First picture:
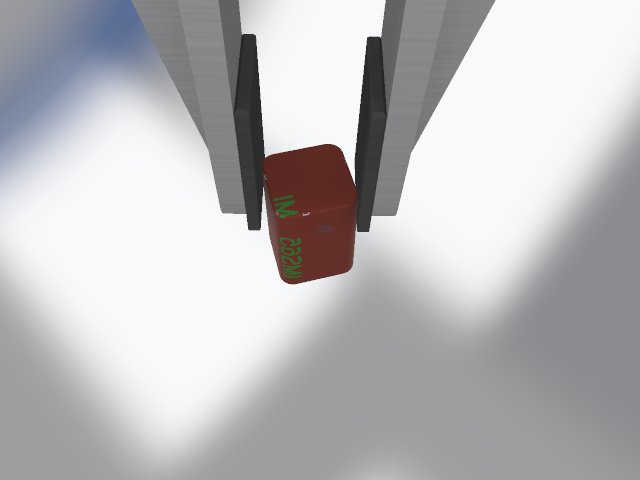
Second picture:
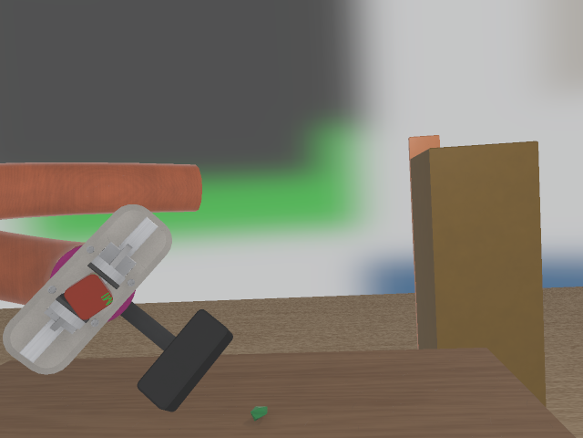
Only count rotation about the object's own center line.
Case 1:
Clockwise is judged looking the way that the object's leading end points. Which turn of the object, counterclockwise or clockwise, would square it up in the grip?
Clockwise
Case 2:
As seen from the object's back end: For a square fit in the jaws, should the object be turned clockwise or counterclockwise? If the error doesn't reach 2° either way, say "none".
Clockwise
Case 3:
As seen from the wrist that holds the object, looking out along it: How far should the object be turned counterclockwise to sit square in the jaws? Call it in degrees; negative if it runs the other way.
-14.8
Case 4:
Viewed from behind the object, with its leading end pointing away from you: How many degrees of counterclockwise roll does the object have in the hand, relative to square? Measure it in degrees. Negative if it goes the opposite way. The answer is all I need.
14.8
